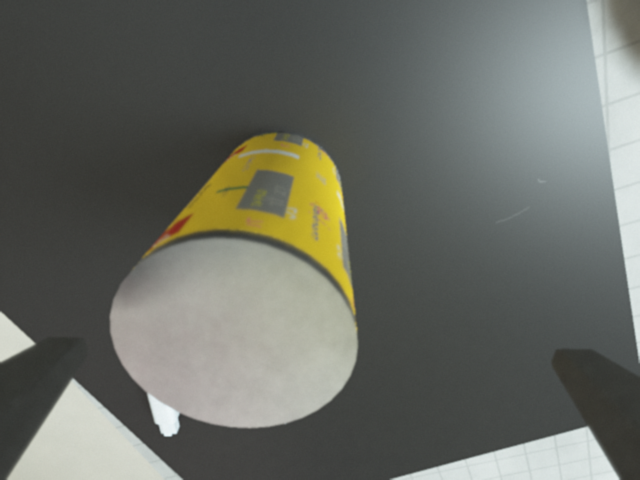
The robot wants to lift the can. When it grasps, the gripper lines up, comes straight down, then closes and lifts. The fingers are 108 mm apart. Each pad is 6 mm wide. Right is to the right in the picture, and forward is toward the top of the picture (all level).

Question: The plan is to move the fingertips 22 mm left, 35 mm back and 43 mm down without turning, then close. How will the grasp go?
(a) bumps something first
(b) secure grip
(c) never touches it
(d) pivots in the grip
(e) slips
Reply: e

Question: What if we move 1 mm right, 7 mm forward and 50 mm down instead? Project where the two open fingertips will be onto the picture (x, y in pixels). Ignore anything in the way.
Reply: (165, 227) and (482, 233)

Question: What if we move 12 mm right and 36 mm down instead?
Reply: (189, 265) and (531, 272)

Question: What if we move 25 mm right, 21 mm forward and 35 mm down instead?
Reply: (219, 203) and (595, 211)

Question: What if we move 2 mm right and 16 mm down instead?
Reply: (125, 304) and (528, 313)

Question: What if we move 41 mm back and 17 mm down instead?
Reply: (152, 404) and (488, 412)
